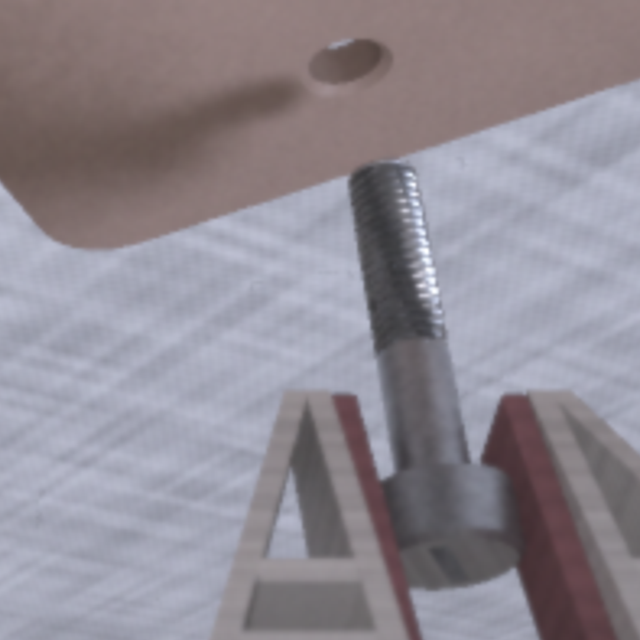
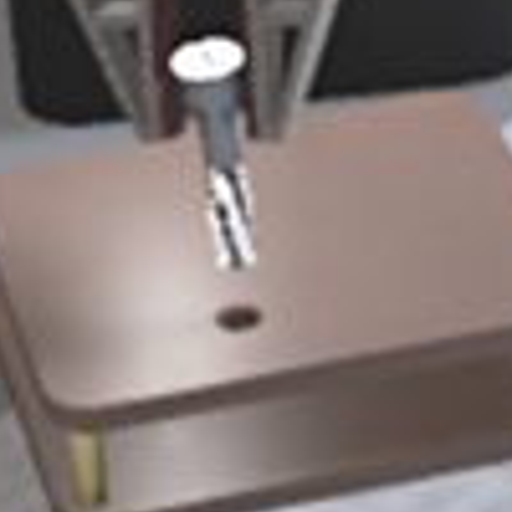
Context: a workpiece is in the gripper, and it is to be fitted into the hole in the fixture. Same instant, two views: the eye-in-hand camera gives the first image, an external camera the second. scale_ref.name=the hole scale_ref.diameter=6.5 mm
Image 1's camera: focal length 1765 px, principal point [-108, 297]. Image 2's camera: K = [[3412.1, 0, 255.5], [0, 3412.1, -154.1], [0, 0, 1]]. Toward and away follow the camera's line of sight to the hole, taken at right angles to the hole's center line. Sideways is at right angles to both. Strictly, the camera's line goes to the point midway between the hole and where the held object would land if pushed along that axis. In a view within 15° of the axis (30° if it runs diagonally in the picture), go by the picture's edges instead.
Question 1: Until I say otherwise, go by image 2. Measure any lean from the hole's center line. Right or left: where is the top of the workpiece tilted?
left
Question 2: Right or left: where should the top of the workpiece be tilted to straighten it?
right
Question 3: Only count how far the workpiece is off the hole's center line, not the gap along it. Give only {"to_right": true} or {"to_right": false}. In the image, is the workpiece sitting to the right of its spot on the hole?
{"to_right": true}
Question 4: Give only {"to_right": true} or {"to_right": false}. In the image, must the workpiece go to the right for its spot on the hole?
{"to_right": false}
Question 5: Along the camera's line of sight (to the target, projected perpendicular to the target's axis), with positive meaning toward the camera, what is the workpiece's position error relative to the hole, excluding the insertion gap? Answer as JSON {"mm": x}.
{"mm": 1}
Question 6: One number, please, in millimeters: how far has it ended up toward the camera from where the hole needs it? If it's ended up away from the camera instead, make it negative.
+1 mm
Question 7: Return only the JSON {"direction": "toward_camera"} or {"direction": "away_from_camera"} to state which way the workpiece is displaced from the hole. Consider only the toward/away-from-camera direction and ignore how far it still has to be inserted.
{"direction": "toward_camera"}
